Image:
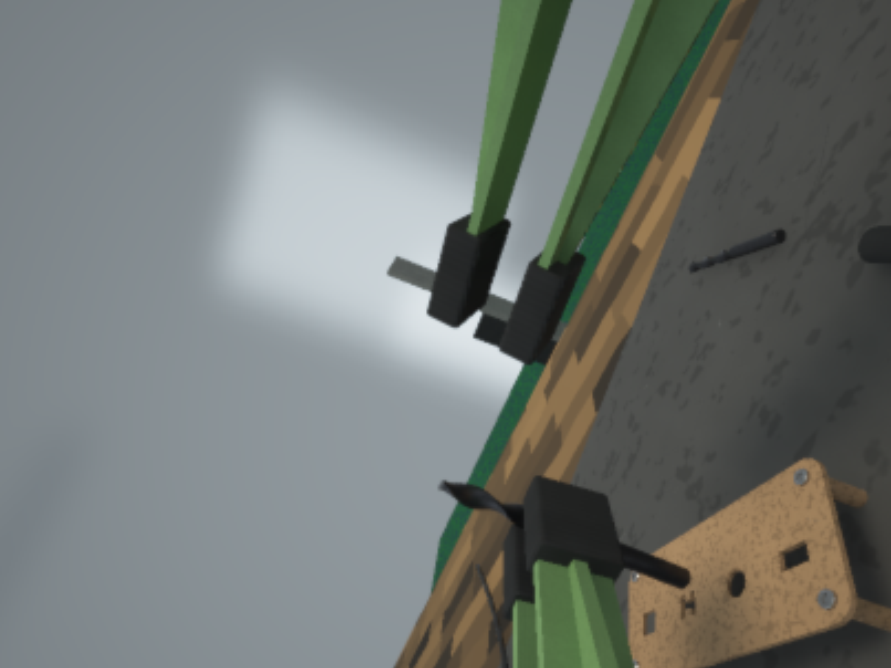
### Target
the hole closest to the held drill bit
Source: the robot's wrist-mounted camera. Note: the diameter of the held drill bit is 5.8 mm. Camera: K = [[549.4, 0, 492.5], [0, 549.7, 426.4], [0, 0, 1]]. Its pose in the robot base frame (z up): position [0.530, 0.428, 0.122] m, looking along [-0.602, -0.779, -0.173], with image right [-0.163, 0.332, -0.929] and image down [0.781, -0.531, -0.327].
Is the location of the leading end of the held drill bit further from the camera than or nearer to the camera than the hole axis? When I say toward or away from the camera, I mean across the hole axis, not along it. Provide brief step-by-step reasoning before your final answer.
Leading end at (685, 579), hole at (734, 583)
Gap along the axis ≈ 17.5 mm
Pushed straight in, it lands at (740, 597)
Its miss has a component of 9.5 px nearer to the camera
Scale that way ≈ 2.44 px/mm
Offset = 9.5 / 2.44 = 3.9 mm
Answer: Nearer
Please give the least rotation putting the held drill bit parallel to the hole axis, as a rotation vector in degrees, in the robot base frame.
[3, 2, 0]
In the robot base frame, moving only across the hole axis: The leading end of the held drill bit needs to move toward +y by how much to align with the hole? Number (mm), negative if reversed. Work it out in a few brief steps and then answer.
Move toward the bottom of the picture ≈ -3.1 mm, along [0.87, -0.49, 0.00]
Move further from the camera ≈ 3.9 mm, along [-0.49, -0.87, 0.00]
y: -3.1 × -0.49 + 3.9 × -0.87 = -1.9 mm
Answer: -1.9
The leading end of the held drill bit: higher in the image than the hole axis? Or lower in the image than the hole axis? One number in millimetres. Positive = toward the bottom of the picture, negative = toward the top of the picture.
3.1
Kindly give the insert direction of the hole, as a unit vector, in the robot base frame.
[0.00, 0.00, -1.00]
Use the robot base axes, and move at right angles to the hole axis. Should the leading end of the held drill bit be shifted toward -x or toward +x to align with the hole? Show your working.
Move toward the bottom of the picture ≈ -3.1 mm, along [0.87, -0.49, 0.00]
Move further from the camera ≈ 3.9 mm, along [-0.49, -0.87, 0.00]
x: -3.1 × 0.87 + 3.9 × -0.49 = -4.6 mm
Answer: -x
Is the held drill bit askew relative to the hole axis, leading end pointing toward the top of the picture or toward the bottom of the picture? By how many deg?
Down, 3°
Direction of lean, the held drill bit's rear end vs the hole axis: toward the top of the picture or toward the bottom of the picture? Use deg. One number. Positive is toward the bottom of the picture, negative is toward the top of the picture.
-3
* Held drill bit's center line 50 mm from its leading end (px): (518, 514)
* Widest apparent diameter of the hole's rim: 28 px
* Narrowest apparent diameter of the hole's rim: 18 px
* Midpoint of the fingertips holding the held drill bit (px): (553, 521)
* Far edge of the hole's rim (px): (726, 580)
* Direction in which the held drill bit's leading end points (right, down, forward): [0.90, 0.38, 0.20]
